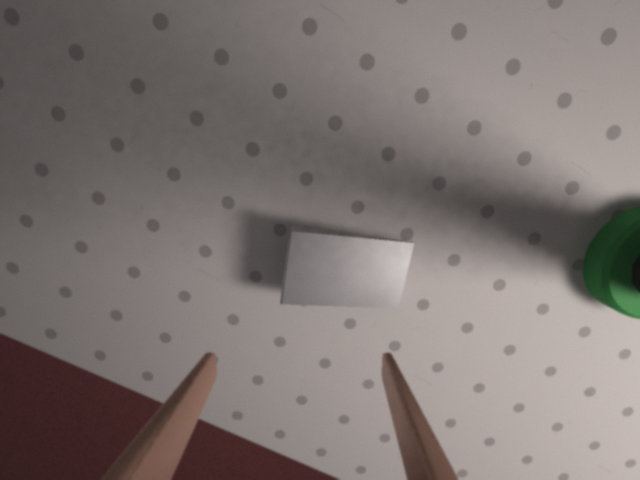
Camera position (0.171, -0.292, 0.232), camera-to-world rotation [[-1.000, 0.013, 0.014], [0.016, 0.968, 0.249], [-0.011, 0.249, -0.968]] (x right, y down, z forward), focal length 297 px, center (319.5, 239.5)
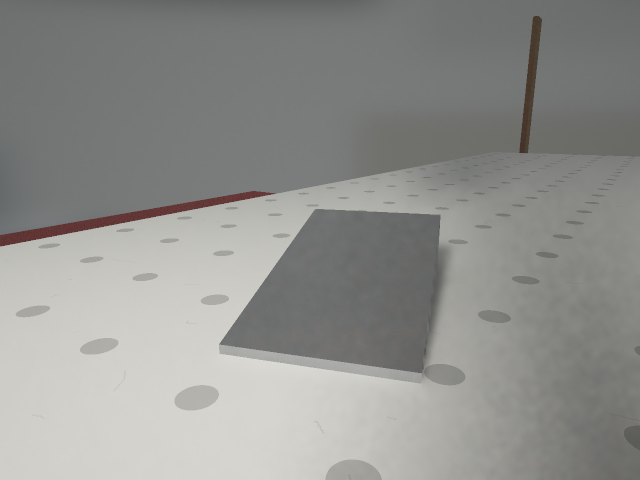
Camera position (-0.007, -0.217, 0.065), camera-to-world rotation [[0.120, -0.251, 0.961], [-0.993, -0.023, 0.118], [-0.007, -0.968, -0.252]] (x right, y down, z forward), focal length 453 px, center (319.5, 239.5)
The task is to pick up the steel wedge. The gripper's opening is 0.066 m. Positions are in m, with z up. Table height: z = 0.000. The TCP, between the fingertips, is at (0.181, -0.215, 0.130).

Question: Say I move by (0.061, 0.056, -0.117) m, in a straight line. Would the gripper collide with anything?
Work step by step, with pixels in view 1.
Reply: Path of the gripper's tip: (298, 364) to (238, 330)
Height above the table: 0.130 m to 0.013 m
Nothing is in the way.
Answer: No

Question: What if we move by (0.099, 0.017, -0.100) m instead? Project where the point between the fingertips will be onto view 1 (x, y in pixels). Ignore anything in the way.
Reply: (176, 297)

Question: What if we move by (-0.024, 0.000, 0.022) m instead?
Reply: (367, 408)

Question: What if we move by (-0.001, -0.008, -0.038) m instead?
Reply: (305, 303)

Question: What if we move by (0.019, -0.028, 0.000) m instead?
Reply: (247, 299)

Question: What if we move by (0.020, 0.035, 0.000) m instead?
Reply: (254, 434)

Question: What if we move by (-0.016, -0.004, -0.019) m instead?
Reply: (337, 329)
